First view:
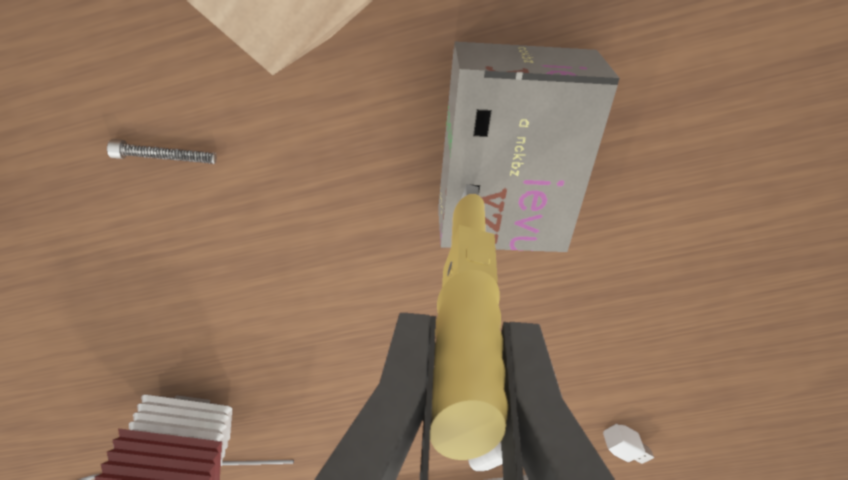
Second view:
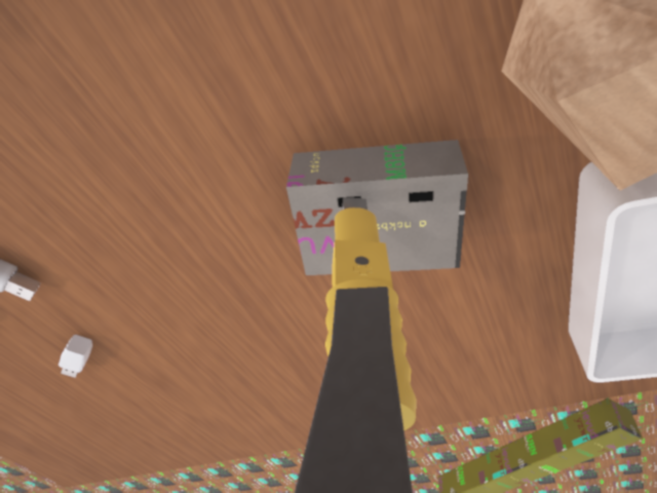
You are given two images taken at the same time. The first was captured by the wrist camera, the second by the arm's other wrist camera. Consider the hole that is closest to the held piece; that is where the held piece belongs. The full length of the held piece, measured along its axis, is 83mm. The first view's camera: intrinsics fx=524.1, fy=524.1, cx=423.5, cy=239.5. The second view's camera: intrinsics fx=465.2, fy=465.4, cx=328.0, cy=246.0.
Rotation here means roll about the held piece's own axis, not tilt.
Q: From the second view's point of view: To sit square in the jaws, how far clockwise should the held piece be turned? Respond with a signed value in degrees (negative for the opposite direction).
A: -11
